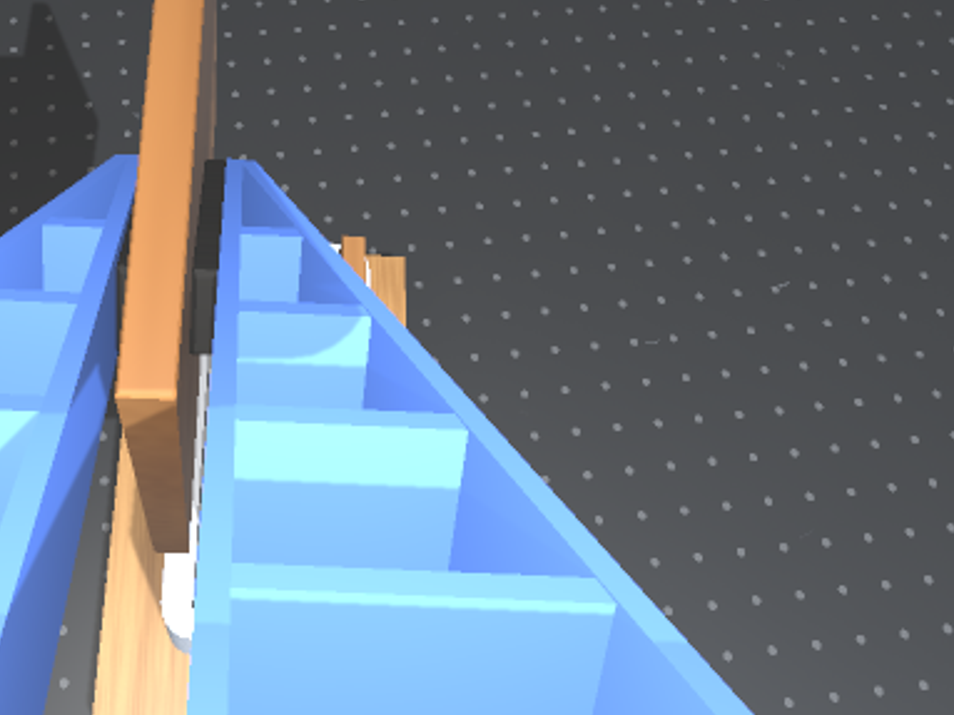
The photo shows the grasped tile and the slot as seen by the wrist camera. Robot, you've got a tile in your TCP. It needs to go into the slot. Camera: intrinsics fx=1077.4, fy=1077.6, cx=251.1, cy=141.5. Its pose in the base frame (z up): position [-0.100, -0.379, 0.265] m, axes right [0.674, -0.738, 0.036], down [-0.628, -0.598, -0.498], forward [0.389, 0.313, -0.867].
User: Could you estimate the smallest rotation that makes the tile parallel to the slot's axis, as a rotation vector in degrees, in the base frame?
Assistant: [0, 0, 0]
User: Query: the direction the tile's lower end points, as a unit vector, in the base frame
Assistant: [0.00, 0.00, -1.00]
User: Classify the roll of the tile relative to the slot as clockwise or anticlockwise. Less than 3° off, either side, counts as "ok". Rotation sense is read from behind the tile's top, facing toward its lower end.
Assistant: ok
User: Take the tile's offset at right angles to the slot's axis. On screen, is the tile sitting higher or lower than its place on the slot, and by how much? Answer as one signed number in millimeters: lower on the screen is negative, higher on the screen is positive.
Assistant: -3 mm
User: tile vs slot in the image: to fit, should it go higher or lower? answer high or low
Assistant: high
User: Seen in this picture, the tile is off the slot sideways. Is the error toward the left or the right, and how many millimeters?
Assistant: Toward the left, 4 mm
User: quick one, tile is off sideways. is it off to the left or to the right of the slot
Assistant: to the left
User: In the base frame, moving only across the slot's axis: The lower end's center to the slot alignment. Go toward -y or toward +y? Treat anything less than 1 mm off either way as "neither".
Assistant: neither
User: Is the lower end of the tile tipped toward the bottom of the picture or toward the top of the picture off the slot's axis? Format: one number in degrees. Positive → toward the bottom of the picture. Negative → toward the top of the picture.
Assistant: 0
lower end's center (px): [188, 312]
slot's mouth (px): [213, 445]
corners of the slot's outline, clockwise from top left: [211, 302], [233, 303], [216, 610], [191, 609]
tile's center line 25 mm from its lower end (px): [184, 232]
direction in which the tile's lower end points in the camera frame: [-0.04, 0.50, 0.87]
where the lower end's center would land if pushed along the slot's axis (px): [194, 462]
